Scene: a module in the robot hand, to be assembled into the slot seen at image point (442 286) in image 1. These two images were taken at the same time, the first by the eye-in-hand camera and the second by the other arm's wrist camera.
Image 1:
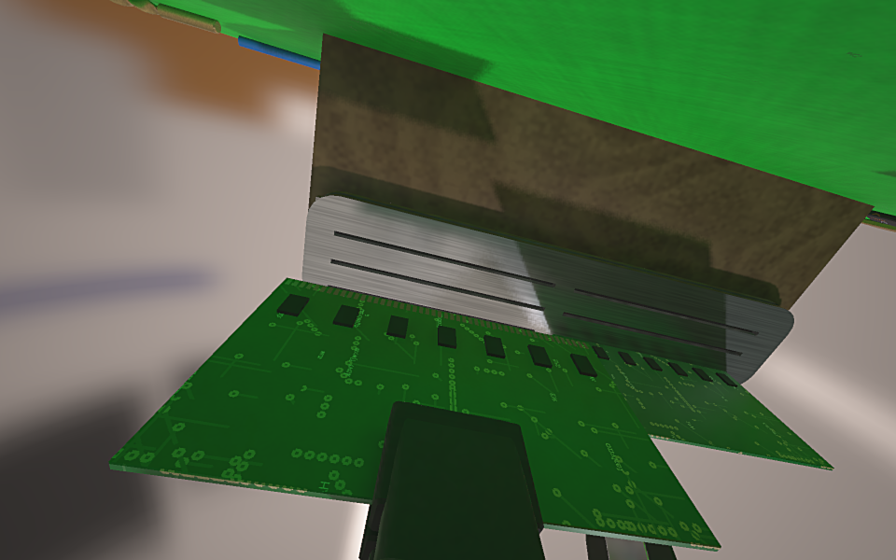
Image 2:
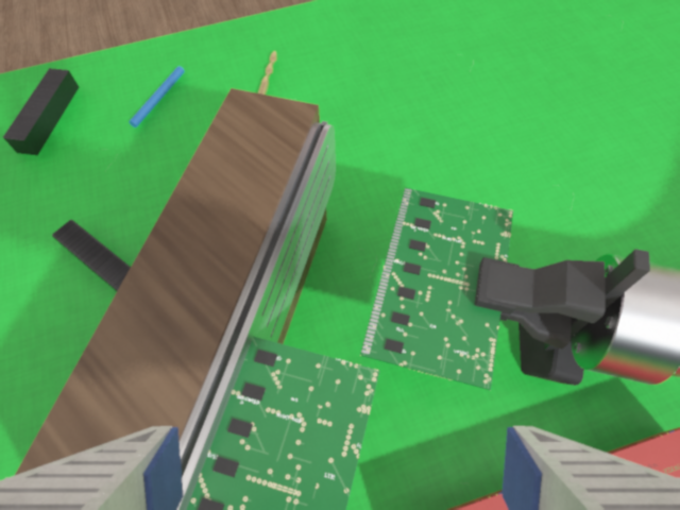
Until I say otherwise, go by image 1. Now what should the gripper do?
Shift the module 1 mm left and 12 mm to the far side. Then guide it straight in.
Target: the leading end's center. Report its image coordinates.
(445, 314)
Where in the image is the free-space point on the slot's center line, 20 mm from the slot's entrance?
(442, 309)
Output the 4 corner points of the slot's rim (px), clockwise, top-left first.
(335, 259), (541, 306), (539, 310), (335, 264)
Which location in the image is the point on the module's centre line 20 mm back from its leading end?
(446, 353)
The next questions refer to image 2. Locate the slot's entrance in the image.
(301, 235)
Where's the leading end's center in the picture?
(384, 263)
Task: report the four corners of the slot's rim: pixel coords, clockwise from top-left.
(328, 162), (328, 165), (268, 323), (267, 321)
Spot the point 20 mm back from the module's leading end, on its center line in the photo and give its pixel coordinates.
(423, 272)
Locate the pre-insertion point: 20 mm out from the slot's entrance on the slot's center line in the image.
(339, 244)
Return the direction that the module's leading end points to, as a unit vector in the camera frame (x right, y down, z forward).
[-0.96, -0.23, 0.14]
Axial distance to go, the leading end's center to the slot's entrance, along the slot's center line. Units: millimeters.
43 mm
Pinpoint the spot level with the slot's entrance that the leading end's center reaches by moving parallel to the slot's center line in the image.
(304, 244)
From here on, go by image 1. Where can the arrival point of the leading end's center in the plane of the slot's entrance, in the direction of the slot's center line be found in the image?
(444, 261)
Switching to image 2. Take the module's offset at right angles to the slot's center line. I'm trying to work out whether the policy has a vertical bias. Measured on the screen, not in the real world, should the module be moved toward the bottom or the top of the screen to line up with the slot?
Top
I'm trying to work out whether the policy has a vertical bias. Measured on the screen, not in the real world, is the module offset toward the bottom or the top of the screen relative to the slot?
Bottom
